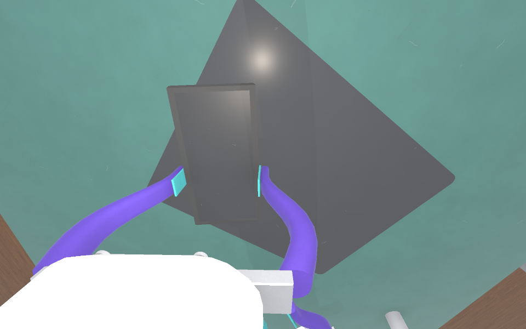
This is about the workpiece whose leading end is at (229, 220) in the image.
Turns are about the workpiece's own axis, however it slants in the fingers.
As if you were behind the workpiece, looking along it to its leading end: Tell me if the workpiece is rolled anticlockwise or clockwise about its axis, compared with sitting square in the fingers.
anticlockwise
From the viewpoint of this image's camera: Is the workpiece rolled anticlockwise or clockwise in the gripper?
anticlockwise
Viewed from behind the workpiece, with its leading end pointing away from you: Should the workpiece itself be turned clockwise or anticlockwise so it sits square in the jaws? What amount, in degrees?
5 deg clockwise
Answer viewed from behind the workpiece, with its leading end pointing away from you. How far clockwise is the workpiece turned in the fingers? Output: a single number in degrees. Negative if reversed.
-5
